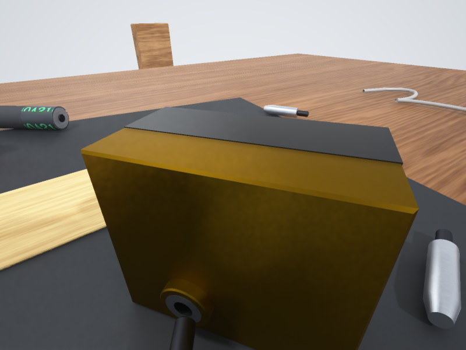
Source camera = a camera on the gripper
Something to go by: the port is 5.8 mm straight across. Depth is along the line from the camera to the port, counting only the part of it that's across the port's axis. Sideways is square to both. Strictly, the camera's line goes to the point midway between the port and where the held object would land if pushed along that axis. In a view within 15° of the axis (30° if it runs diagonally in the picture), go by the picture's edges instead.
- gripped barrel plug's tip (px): (186, 320)
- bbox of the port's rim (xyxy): [174, 302, 192, 316]
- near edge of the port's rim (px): (185, 304)
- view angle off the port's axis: 65 deg
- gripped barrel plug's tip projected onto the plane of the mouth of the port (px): (191, 310)
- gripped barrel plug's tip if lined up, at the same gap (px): (177, 319)
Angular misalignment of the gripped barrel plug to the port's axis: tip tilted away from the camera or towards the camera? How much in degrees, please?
9 deg away
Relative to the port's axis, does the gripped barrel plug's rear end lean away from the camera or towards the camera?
towards
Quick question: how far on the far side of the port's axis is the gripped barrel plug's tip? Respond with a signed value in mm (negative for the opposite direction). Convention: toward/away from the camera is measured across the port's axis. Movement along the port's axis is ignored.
-2
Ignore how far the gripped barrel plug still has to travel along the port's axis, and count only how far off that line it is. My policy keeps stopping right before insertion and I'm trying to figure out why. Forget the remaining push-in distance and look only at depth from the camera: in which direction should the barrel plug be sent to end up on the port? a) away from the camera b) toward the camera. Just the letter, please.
a
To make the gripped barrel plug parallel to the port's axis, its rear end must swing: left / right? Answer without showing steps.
left
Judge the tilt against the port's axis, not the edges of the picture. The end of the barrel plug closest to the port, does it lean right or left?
It leans left.
